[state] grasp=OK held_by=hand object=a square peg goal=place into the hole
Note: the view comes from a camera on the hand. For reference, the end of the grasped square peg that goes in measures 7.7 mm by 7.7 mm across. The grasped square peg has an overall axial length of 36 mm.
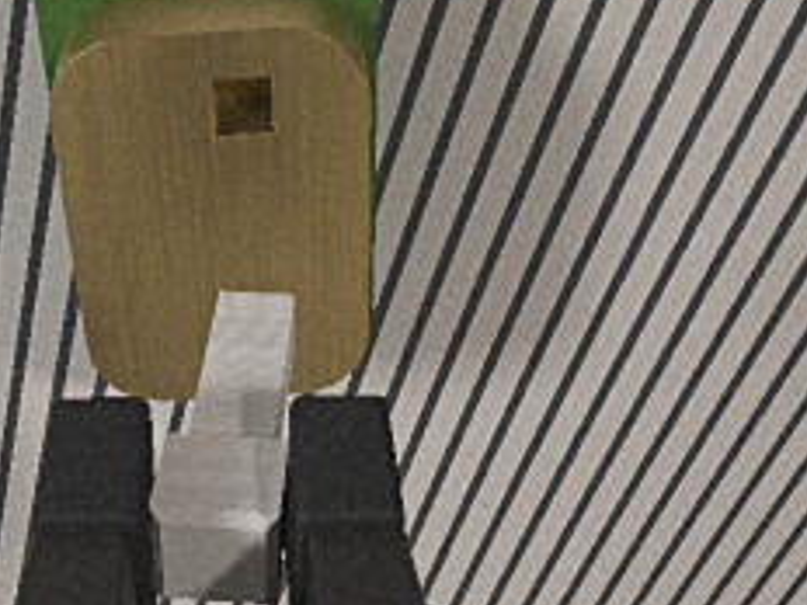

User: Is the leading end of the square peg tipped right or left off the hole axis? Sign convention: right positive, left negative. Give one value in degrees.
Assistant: 7
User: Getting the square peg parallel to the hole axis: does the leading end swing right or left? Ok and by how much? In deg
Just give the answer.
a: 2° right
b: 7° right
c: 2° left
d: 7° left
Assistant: d
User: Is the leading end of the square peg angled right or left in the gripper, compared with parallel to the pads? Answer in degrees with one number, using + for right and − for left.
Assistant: 7
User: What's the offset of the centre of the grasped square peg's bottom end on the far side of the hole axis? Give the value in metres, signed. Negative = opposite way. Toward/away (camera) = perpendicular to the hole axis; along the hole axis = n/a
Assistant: -0.001
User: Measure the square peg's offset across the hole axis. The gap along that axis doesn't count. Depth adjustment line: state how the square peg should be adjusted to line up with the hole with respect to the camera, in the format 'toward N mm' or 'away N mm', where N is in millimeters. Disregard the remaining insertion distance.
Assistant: away 1 mm
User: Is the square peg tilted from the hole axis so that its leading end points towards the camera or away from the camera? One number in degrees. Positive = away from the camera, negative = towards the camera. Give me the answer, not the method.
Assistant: -1
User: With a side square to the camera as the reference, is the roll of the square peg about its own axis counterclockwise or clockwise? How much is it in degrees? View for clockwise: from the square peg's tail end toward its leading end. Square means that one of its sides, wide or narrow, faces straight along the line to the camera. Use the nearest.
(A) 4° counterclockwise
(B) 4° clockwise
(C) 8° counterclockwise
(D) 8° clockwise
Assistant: C
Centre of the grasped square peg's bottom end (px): (257, 322)
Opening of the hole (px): (243, 107)
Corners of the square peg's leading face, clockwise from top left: (220, 289), (295, 293), (293, 354), (221, 350)
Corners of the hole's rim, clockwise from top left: (212, 80), (272, 77), (274, 133), (216, 136)
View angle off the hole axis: 25°
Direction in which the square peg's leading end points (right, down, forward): [0.12, -0.67, 0.73]
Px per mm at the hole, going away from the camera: 7.0
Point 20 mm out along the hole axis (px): (245, 177)
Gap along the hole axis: 0.054 m
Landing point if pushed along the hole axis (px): (250, 101)
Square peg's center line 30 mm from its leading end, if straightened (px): (263, 515)
